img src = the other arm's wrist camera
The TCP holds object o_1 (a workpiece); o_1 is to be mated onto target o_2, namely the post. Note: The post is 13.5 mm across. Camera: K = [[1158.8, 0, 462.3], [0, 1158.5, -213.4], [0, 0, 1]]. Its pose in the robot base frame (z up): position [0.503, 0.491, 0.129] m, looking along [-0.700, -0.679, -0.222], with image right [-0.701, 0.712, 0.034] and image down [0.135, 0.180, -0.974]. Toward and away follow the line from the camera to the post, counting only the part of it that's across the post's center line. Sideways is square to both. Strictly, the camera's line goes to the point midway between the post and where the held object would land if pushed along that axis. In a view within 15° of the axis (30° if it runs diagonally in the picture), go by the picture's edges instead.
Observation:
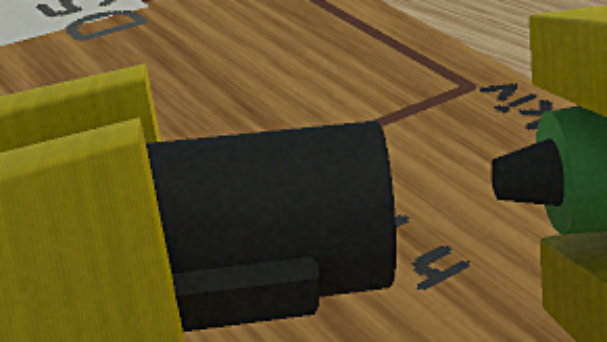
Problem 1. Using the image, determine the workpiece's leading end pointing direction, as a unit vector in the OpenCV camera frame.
[0.98, -0.04, 0.21]

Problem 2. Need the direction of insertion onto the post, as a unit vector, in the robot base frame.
[-0.86, 0.51, 0.02]

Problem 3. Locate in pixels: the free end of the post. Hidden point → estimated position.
(496, 179)

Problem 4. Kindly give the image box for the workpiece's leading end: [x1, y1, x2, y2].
[373, 120, 396, 287]

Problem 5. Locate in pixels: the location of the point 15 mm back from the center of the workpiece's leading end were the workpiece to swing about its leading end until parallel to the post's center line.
(235, 221)

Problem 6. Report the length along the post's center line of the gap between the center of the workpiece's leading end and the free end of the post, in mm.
11

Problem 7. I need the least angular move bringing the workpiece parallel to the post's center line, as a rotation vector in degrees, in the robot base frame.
[0, -1, 2]

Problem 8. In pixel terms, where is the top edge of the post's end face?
(493, 158)

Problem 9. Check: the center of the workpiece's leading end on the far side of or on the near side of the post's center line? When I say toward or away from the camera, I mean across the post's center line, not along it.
far side

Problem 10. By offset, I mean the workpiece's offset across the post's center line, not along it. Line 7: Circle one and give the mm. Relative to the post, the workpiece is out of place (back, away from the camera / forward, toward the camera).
Back, away from the camera, 4 mm

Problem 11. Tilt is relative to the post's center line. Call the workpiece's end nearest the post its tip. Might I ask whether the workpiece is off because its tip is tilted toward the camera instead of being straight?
Yes

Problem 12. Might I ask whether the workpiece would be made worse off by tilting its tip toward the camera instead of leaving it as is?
Yes

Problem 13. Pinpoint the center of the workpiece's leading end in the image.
(384, 202)
